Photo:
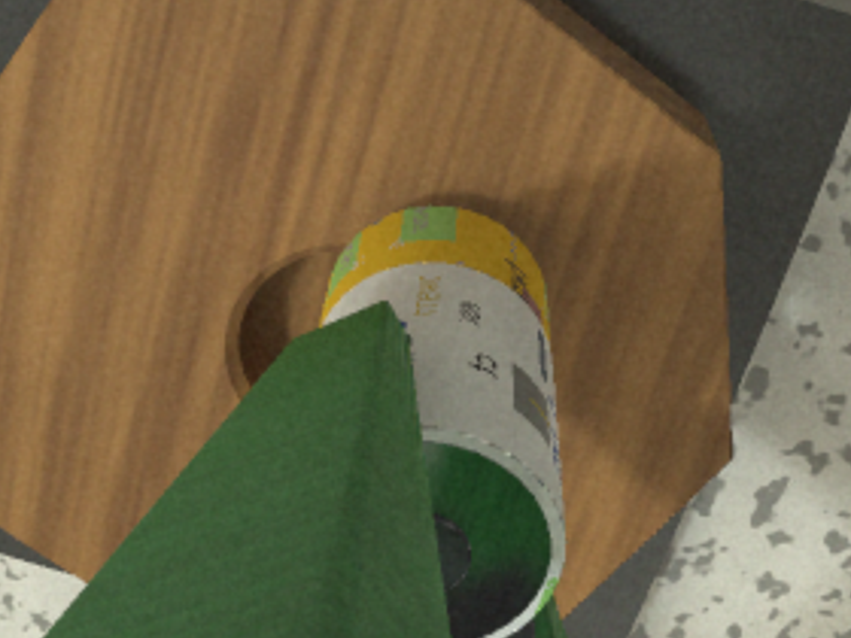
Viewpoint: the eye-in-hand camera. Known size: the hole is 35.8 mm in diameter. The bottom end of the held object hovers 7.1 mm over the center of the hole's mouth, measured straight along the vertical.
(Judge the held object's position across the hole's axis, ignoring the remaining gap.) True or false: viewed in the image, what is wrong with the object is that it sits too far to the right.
True
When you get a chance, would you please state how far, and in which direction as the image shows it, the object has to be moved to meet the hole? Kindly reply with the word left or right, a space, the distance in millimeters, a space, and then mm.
left 12.6 mm
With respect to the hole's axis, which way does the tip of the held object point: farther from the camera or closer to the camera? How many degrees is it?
0°
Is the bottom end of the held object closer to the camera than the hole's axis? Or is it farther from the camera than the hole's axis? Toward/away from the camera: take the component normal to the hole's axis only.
closer
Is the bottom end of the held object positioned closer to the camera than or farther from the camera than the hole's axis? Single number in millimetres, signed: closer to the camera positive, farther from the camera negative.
+15.0
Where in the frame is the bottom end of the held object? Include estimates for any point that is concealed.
(437, 305)
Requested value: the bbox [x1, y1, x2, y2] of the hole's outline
[237, 256, 459, 451]
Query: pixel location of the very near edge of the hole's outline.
(359, 257)
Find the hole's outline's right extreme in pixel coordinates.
(459, 372)
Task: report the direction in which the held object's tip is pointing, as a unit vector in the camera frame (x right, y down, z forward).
[0.01, -0.37, 0.93]
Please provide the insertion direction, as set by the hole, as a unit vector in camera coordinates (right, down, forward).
[0.01, -0.37, 0.93]
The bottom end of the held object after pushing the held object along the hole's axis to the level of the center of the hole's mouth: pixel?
(438, 284)
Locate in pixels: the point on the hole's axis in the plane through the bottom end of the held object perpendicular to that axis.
(343, 380)
